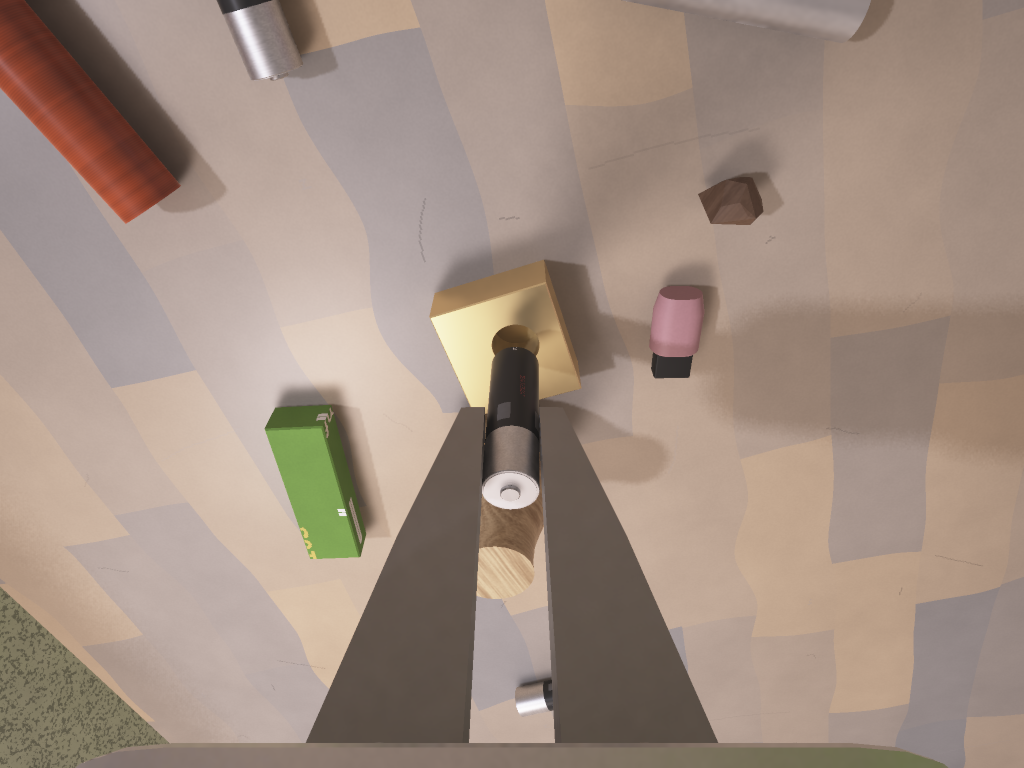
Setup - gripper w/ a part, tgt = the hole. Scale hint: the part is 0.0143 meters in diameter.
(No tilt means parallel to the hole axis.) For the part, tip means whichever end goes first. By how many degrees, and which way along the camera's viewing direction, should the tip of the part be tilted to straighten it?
5° away from the camera
